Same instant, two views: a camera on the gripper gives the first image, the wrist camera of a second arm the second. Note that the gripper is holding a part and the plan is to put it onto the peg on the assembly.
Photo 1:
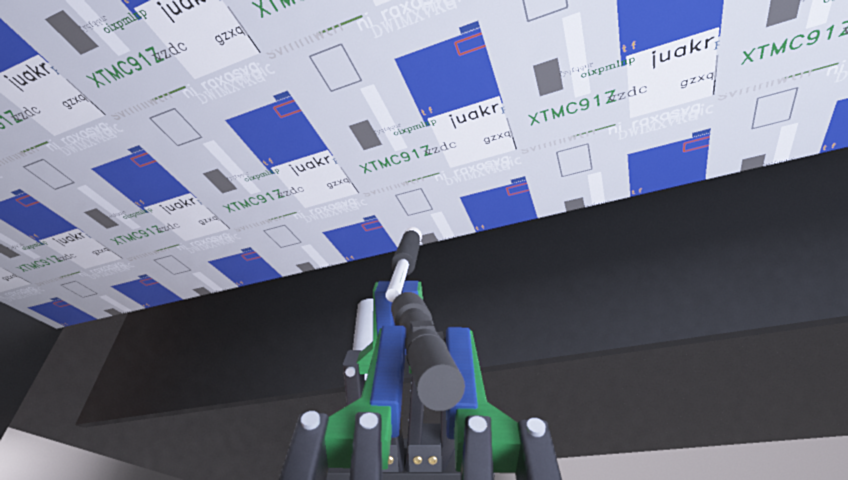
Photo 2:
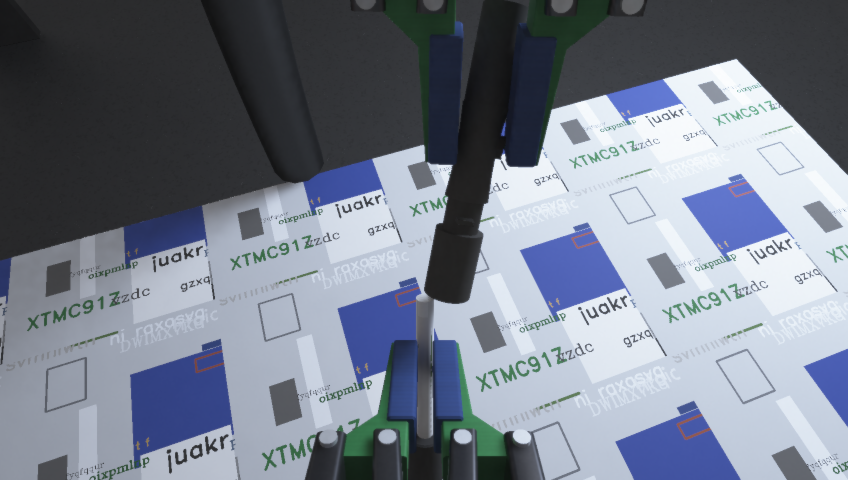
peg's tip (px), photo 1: [392, 295]
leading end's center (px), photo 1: [407, 308]
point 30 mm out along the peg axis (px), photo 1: [384, 319]
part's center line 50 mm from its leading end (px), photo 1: [423, 345]
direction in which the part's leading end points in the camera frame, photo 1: [-0.14, -0.11, 0.98]
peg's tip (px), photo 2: [425, 297]
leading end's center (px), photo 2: [446, 293]
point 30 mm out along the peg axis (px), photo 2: [425, 211]
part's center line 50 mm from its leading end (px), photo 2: [479, 135]
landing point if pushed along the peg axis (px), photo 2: [446, 304]
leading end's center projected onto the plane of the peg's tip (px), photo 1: [408, 305]

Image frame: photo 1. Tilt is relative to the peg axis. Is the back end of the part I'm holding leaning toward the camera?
Yes.

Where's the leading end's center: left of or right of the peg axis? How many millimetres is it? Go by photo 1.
right, 7.9 mm

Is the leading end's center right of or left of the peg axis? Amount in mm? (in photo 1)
right, 7.9 mm

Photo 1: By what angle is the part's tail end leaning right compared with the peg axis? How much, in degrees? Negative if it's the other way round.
8

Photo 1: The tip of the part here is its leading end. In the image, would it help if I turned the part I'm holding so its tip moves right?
Yes

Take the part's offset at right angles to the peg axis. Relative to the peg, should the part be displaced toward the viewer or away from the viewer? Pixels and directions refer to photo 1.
Toward the viewer

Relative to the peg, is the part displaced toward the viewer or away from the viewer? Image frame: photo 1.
Away from the viewer
